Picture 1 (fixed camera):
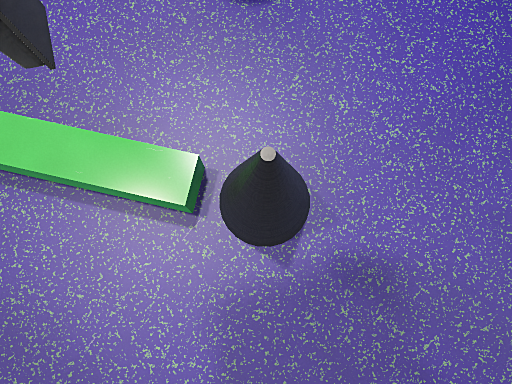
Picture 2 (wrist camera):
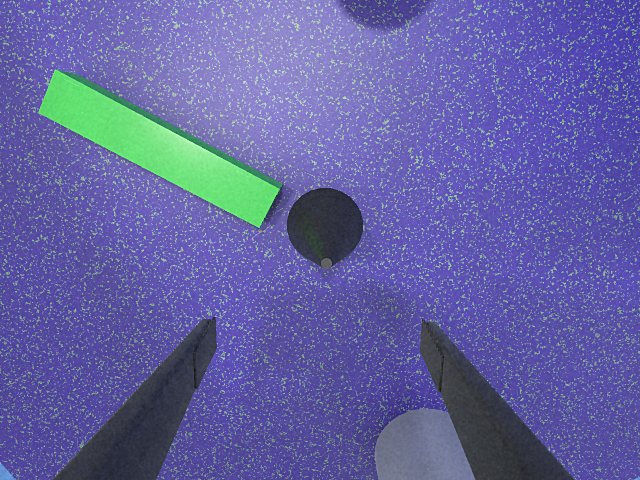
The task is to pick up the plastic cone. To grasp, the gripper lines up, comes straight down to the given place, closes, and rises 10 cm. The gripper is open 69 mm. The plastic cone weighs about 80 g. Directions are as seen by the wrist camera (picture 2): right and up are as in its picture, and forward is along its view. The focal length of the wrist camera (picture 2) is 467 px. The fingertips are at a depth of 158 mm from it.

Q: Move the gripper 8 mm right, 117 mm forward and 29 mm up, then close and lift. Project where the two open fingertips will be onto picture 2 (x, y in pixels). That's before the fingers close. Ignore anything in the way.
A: (274, 244) and (391, 245)

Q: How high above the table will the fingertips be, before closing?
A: 67 mm

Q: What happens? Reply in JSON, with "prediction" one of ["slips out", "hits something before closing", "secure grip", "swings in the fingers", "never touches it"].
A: {"prediction": "secure grip"}

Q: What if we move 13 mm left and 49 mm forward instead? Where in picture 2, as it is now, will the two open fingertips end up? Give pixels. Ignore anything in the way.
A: (211, 310) and (367, 312)

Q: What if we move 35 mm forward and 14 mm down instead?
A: (235, 350) and (402, 352)

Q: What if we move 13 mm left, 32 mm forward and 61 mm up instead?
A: (201, 165) and (371, 168)

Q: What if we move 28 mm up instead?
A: (216, 249) and (420, 252)

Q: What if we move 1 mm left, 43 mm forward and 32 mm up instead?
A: (237, 238) and (397, 240)

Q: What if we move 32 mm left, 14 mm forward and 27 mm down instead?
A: (137, 398) and (325, 400)

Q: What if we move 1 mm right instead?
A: (220, 332) and (424, 335)

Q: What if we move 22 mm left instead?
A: (150, 332) and (354, 335)
